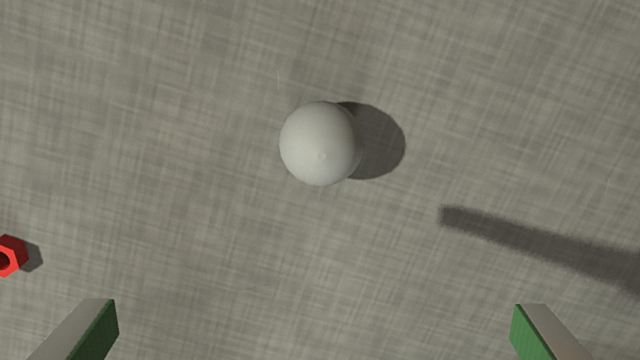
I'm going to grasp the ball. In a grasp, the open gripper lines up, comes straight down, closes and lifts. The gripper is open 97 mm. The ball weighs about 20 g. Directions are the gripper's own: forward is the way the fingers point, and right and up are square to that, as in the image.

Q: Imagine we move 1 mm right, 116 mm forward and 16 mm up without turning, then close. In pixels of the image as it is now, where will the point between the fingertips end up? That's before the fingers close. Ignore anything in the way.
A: (320, 134)

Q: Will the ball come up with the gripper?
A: Yes.

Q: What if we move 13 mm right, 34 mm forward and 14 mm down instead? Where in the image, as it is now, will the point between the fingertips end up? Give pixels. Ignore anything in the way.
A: (356, 291)
